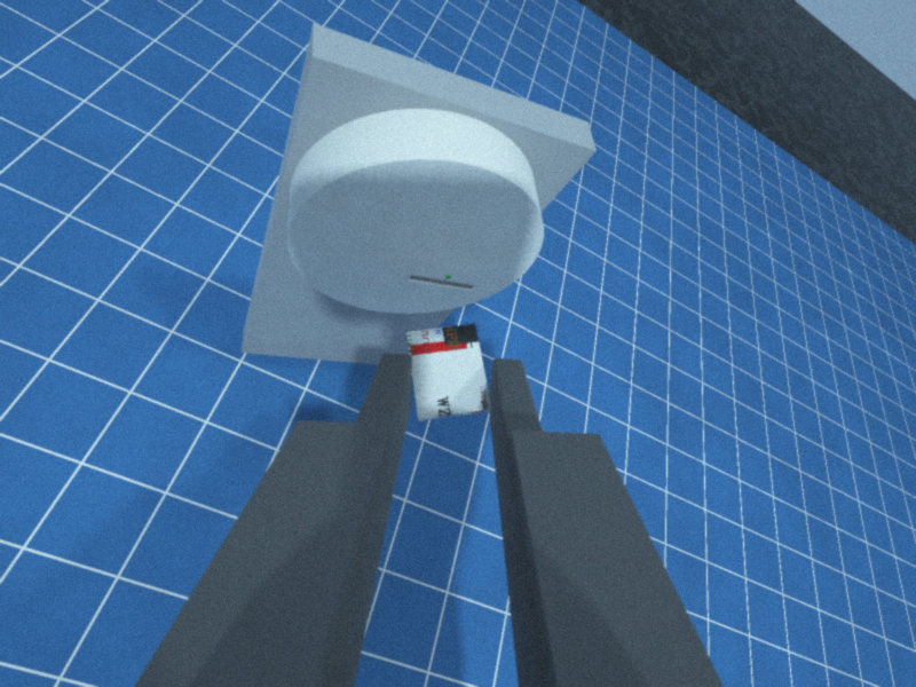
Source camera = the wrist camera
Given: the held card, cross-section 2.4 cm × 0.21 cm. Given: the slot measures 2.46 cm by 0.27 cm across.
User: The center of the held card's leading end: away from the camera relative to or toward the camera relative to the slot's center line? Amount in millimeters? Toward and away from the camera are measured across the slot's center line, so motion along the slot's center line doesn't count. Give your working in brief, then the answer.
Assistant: Leading end at [441, 328], slot at [442, 283]
Gap along the axis ≈ 15.9 mm
Pushed straight in, it lands at [437, 289]
Its miss has a component of 5.9 px away from the camera
Scale that way ≈ 1.46 px/mm
Offset = 5.9 / 1.46 = 4.0 mm
=> Away, 4.0 mm

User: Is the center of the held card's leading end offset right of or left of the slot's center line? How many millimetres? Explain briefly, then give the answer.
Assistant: Leading end at [441, 328], slot at [442, 283]
Gap along the axis ≈ 15.9 mm
Pushed straight in, it lands at [437, 289]
Its miss has a component of 6.0 px left
Scale that way ≈ 2.78 px/mm
Offset = 6.0 / 2.78 = 2.2 mm
=> Left, 2.2 mm

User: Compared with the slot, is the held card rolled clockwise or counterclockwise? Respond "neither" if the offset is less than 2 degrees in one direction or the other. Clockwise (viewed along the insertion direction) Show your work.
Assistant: Across its leading end, its midline runs from [406, 333] to [474, 324]
Matched to the slot, that would run from [409, 325] to [471, 331]
So it's rolled about 24° counterclockwise
=> Counterclockwise

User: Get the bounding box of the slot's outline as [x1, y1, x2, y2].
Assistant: [409, 275, 475, 290]

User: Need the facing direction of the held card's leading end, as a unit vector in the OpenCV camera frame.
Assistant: [-0.16, -0.88, 0.45]

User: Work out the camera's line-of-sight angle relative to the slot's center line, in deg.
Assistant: 58 degrees

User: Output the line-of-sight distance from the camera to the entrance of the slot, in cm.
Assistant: 18.6 cm

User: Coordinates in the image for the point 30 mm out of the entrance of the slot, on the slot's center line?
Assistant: [450, 360]

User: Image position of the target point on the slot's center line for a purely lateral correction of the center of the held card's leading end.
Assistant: [446, 322]

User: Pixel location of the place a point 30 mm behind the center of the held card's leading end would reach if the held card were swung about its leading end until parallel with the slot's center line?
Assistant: [448, 410]
